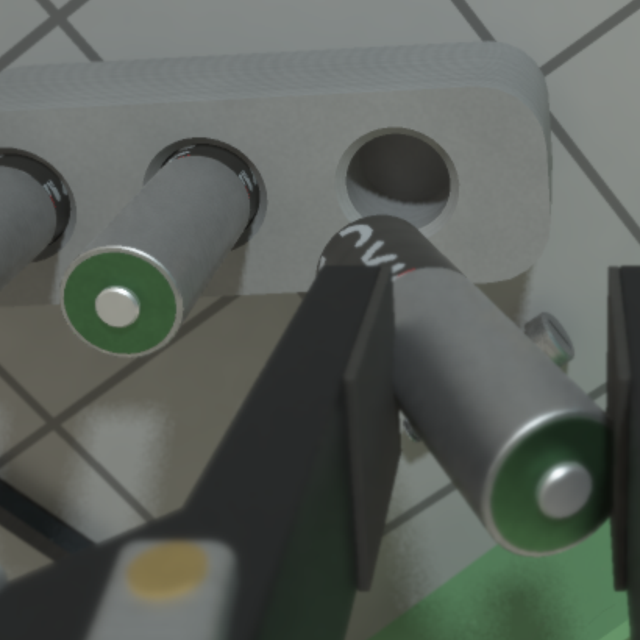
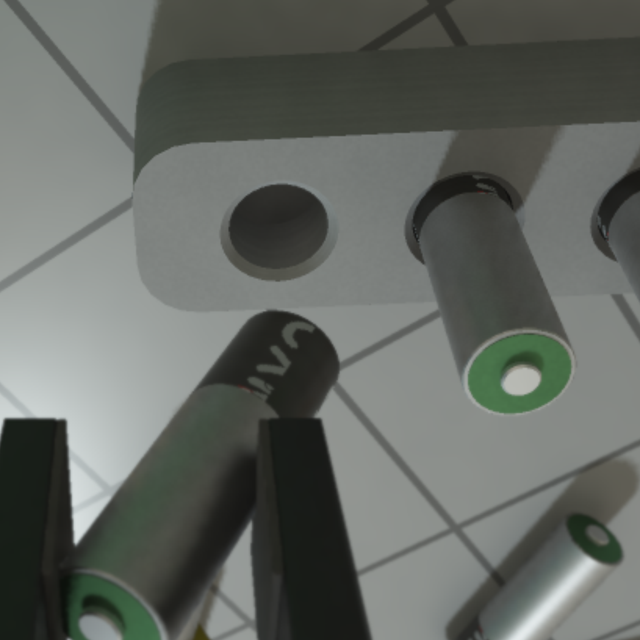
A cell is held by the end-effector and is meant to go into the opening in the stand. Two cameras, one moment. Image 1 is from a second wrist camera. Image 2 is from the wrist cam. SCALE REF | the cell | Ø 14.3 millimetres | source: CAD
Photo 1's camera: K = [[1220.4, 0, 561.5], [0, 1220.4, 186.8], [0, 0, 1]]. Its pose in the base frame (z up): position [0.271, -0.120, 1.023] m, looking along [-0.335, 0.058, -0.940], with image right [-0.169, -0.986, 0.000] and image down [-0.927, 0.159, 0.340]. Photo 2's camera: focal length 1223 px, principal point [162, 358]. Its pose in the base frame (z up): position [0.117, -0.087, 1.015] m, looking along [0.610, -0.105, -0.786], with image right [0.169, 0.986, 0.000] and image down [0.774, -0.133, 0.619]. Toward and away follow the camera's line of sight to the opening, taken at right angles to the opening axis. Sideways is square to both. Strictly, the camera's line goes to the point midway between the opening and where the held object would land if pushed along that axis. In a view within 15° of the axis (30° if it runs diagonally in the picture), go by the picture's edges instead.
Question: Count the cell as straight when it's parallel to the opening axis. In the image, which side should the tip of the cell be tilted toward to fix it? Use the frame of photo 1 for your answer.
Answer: Right

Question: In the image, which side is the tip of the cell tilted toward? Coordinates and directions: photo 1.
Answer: Left

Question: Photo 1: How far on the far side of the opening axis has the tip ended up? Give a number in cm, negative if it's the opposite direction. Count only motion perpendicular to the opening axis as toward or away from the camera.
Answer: 0.0

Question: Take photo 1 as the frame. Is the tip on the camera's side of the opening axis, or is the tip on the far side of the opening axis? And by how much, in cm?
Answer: 0.0 cm

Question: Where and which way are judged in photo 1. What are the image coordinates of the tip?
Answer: [373, 269]

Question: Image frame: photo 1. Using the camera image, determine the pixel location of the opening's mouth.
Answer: [397, 186]

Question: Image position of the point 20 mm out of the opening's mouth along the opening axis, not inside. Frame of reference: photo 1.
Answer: [377, 240]

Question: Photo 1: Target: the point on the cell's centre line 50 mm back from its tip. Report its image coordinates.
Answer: [560, 486]

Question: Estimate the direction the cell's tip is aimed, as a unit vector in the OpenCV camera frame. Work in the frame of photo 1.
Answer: [-0.45, -0.31, 0.84]

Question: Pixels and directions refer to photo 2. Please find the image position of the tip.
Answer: [289, 355]

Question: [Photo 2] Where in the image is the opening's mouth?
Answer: [279, 232]

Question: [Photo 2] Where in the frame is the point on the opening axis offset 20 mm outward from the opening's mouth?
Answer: [290, 311]

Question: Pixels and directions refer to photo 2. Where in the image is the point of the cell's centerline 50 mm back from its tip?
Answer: [104, 622]

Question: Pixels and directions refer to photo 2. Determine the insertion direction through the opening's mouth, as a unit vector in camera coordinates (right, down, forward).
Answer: [0.00, -0.62, 0.79]

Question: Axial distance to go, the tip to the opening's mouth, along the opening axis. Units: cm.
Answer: 3.0 cm

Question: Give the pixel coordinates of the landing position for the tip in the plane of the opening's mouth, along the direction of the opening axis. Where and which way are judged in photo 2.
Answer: [272, 233]

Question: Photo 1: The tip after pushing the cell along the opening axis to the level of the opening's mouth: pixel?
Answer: [403, 185]

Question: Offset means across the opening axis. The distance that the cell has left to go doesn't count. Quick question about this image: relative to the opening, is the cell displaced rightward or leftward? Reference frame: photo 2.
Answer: It's displaced leftward.

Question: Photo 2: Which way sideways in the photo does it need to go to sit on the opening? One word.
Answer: right
